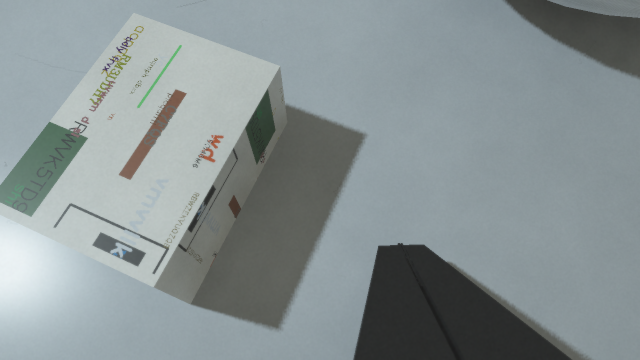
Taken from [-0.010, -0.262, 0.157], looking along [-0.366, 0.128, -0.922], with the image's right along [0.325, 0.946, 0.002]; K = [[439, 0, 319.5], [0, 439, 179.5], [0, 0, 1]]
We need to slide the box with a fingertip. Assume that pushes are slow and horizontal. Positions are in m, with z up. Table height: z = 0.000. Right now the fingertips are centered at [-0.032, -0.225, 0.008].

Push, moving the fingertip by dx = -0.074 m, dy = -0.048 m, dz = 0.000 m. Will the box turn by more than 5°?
Yes.

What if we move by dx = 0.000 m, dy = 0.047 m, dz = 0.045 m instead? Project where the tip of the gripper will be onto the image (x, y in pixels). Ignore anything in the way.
[596, 166]

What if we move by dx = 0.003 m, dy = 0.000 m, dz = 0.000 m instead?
[402, 269]
